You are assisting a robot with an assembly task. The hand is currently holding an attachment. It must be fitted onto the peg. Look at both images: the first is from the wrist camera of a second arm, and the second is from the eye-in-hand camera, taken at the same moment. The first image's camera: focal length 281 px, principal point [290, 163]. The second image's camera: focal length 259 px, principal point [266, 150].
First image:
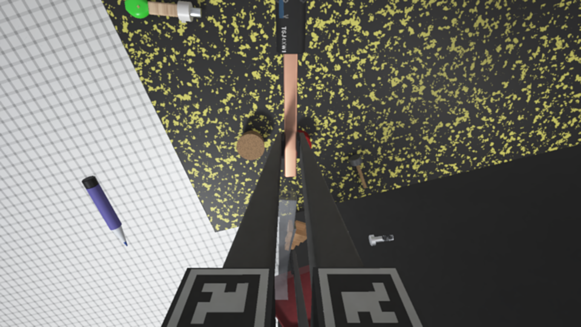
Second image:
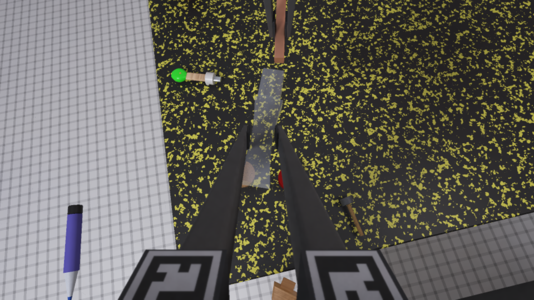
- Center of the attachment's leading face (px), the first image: [284, 194]
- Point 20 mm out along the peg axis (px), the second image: [278, 87]
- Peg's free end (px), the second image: [279, 60]
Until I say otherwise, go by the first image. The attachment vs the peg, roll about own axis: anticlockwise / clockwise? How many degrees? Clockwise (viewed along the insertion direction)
Clockwise, 4°
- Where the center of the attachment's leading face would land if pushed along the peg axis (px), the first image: [284, 176]
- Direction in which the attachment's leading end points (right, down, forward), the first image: [0.10, -0.95, -0.30]
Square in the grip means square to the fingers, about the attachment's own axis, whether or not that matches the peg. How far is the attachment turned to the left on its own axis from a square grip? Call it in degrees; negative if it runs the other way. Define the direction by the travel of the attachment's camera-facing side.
0
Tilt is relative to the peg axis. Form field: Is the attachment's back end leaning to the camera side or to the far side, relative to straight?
The back end leans 12° to the camera side.
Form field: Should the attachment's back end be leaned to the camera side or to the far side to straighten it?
The back end should be leaned 12° to the far side.
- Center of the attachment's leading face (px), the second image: [273, 76]
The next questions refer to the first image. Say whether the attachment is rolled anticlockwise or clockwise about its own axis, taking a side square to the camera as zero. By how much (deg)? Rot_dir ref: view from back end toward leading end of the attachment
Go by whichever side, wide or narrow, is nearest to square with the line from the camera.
Clockwise, 6°
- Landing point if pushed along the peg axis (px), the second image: [274, 58]
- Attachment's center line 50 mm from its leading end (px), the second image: [260, 144]
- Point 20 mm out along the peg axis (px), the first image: [290, 201]
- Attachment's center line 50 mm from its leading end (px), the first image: [277, 265]
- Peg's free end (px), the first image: [290, 173]
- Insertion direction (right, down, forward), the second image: [0.04, -0.98, 0.21]
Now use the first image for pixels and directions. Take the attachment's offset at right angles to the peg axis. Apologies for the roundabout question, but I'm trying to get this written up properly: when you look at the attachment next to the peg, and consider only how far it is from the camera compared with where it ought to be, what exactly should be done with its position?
Move it farther from the camera
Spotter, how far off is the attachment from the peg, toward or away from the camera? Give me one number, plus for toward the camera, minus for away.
+2.8 mm
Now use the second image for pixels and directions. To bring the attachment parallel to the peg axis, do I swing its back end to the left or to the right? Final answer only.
Right
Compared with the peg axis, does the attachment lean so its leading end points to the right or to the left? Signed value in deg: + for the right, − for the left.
6
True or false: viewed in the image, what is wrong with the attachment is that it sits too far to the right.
False
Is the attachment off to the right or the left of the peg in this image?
The left
